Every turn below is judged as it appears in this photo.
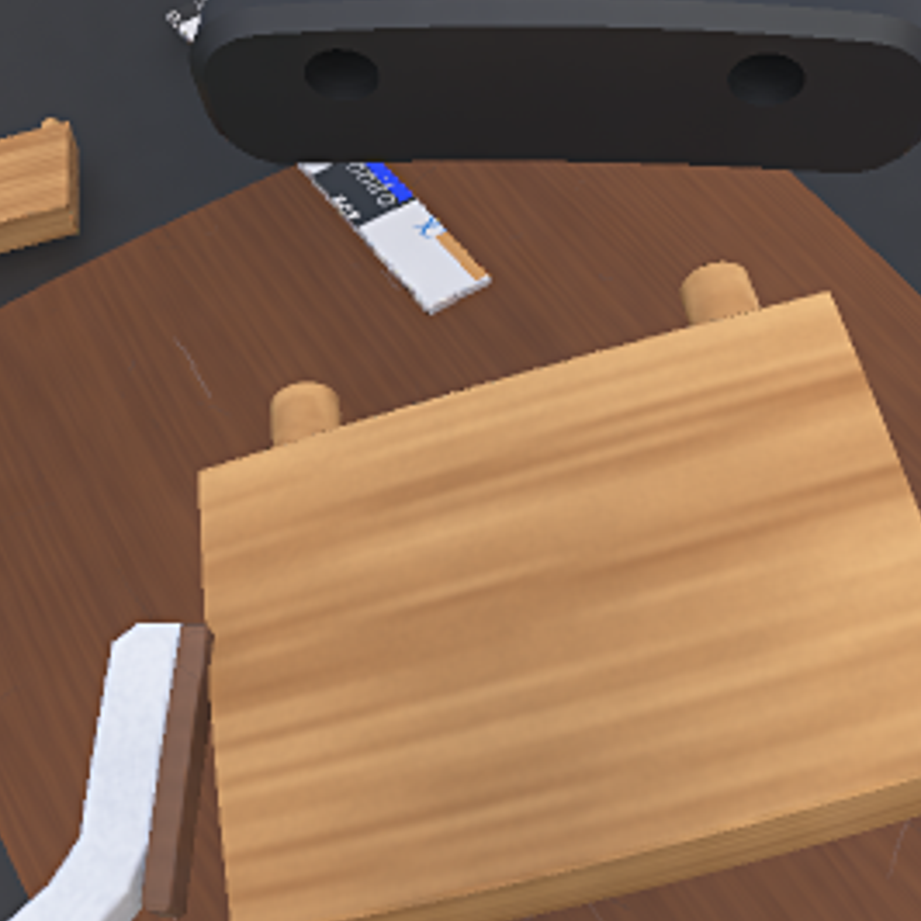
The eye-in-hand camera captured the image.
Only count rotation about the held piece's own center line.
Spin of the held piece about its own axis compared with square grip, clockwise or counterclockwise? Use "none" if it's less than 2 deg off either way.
Counterclockwise
